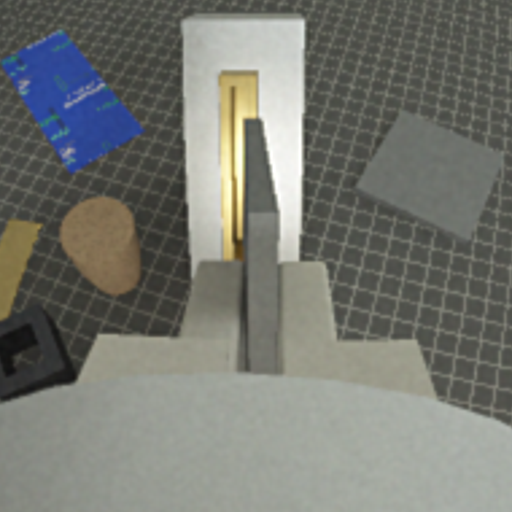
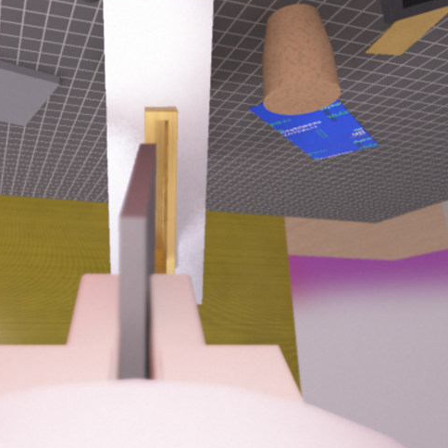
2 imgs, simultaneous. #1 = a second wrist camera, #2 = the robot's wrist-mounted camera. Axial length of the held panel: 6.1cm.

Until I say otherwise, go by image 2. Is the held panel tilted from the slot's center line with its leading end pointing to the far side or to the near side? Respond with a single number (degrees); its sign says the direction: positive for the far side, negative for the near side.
0

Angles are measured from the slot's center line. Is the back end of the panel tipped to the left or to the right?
left

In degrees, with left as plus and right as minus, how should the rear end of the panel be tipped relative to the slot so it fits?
-4°
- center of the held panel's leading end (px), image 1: (252, 233)
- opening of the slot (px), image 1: (239, 181)
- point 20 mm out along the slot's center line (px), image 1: (234, 204)
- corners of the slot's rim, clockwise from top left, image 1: (229, 86), (246, 86), (248, 267), (233, 267)
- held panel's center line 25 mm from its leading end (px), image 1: (255, 279)
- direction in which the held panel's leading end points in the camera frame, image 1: [-0.09, -0.33, 0.94]
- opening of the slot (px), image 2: (160, 201)
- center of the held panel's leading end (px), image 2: (147, 242)
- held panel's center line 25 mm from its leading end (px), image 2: (142, 280)
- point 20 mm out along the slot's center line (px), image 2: (163, 219)
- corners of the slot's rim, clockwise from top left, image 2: (154, 120), (168, 120), (166, 274), (153, 274)
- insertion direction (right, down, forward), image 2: [0.00, -0.31, 0.95]
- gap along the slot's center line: 40.5 mm
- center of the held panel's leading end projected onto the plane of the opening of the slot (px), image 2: (145, 200)
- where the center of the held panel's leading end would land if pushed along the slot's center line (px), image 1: (257, 182)
